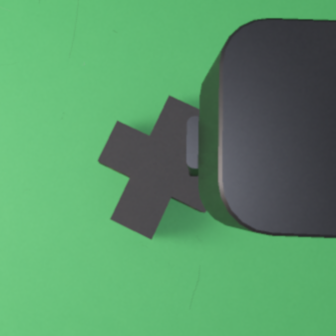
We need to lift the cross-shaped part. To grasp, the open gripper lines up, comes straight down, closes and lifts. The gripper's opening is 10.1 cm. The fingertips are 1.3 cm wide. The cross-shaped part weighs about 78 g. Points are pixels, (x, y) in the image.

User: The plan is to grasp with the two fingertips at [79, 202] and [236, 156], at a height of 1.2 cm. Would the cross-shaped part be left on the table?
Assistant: No
